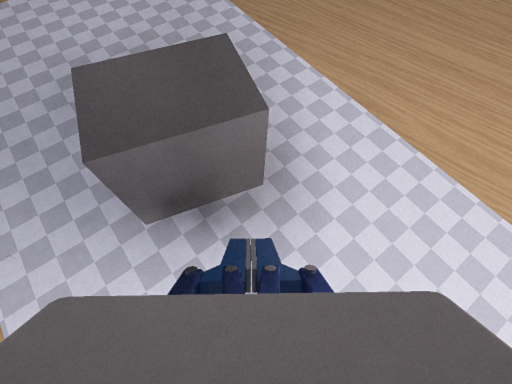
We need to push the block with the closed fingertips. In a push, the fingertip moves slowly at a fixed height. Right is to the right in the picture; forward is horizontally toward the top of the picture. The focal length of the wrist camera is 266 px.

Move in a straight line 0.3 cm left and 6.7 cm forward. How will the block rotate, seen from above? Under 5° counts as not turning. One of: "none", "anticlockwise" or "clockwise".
anticlockwise

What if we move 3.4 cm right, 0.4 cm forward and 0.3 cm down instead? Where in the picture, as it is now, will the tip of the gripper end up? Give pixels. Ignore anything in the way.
[313, 244]
